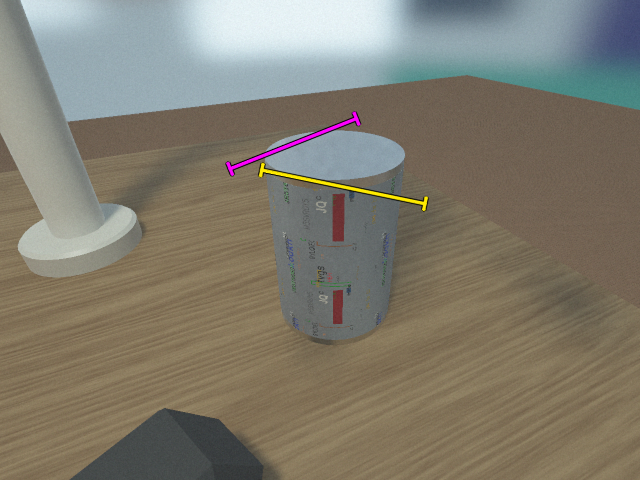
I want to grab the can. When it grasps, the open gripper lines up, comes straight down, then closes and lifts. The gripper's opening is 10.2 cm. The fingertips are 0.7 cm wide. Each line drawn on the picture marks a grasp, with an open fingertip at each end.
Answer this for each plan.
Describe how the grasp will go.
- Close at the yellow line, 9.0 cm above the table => It's held firmly, and lifts cleanly.
